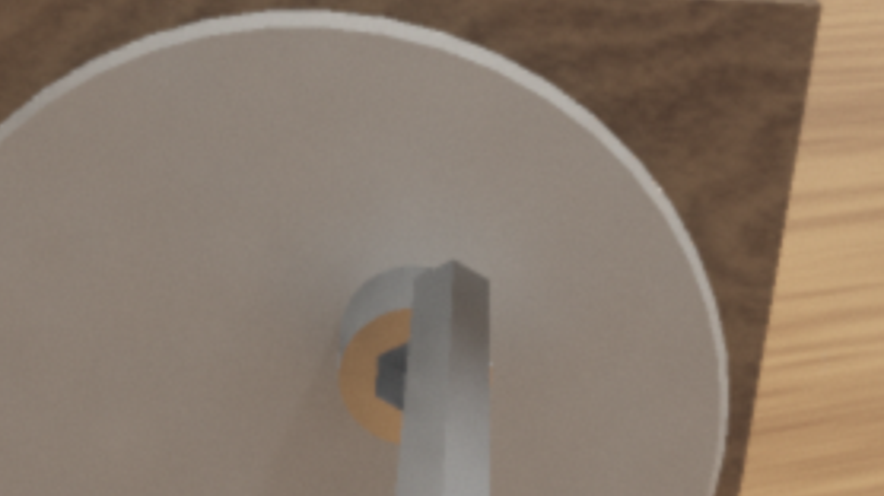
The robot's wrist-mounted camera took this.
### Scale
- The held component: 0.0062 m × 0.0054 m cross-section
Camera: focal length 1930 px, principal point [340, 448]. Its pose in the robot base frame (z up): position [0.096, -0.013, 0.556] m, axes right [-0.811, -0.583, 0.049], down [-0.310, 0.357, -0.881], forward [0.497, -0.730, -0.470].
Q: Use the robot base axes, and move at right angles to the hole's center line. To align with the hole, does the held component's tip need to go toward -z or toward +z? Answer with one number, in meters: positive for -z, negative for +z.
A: 0.012
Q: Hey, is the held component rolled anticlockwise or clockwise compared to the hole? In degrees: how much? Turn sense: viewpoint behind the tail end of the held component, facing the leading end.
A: anticlockwise, 2°
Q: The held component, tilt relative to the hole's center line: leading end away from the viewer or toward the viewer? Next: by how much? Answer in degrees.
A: toward, 1°
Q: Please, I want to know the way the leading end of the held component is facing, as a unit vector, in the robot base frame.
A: [0.53, -0.85, 0.03]
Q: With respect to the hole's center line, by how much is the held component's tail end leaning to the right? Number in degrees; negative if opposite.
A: -3
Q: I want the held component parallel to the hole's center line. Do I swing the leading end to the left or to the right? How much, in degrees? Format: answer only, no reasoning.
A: left, 3°
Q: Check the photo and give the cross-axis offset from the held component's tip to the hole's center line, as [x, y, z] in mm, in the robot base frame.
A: [1.4, 1.0, -11.7]
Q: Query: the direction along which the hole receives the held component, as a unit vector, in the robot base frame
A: [0.57, -0.82, 0.00]
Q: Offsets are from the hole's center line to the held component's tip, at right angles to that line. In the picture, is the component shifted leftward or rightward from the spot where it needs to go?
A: It's shifted rightward.
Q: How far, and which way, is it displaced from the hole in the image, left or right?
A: 3 mm right
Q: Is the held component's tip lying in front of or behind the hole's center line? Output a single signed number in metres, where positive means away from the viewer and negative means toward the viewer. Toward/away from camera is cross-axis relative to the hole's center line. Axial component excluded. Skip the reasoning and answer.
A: -0.011
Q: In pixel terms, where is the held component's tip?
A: [451, 296]
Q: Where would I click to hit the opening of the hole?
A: [414, 377]
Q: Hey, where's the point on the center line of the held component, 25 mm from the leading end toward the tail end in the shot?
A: [443, 470]
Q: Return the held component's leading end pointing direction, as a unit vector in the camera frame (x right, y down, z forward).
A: [0.07, -0.49, 0.87]
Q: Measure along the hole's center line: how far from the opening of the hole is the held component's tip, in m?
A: 0.010 m
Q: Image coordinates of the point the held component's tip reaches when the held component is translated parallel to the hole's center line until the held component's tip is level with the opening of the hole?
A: [447, 242]
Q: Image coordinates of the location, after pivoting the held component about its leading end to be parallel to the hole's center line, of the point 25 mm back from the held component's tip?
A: [465, 462]
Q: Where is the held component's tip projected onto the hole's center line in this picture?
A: [417, 439]
